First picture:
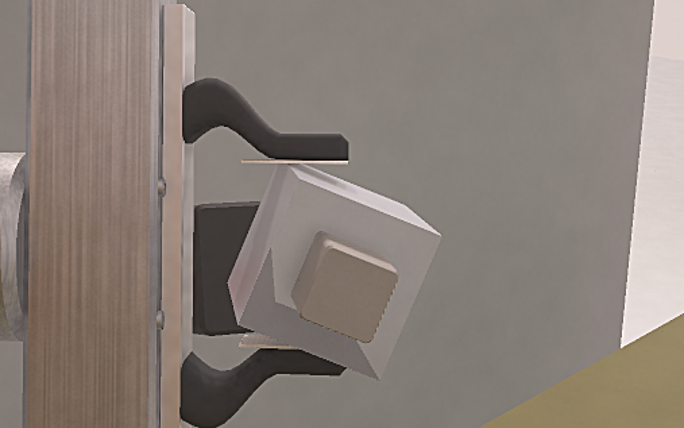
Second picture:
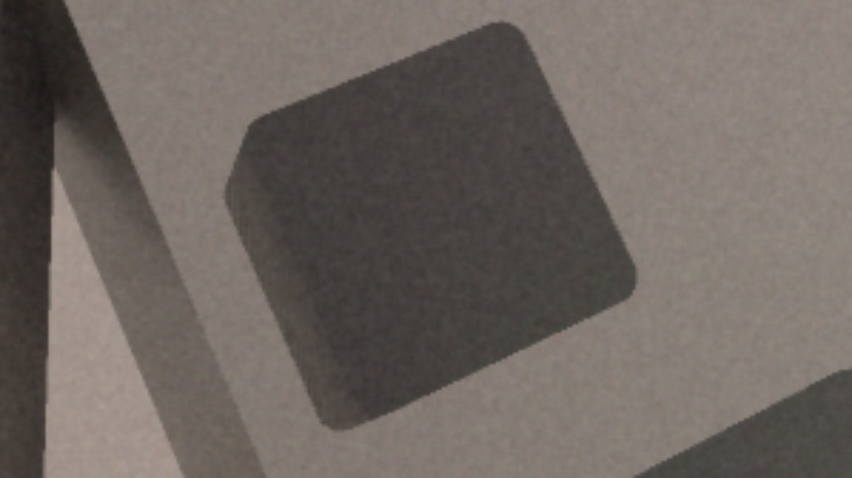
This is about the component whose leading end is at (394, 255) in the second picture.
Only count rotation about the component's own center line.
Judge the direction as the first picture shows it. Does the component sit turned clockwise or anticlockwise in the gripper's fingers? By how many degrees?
Clockwise, 22°

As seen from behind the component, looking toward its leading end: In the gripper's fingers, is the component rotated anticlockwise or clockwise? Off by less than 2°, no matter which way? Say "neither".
Anticlockwise

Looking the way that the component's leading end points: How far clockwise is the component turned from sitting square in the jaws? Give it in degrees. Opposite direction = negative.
-22

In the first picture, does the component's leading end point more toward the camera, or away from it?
Toward

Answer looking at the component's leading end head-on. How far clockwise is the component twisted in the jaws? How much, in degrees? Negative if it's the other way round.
22
